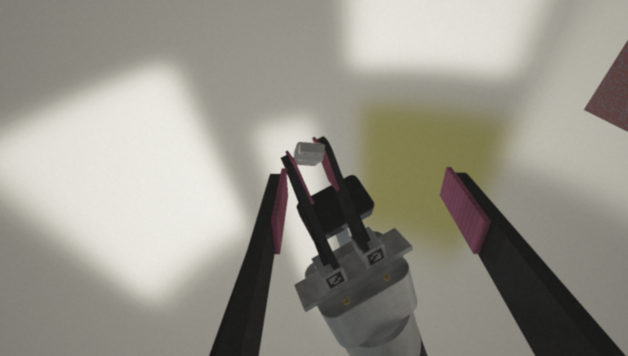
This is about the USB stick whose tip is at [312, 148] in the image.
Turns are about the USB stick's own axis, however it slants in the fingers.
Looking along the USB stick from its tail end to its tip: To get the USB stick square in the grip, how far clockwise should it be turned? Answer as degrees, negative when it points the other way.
31
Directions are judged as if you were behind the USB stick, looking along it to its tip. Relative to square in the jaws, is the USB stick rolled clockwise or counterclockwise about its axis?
counterclockwise
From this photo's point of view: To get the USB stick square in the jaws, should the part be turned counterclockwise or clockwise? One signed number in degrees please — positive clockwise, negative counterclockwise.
-31
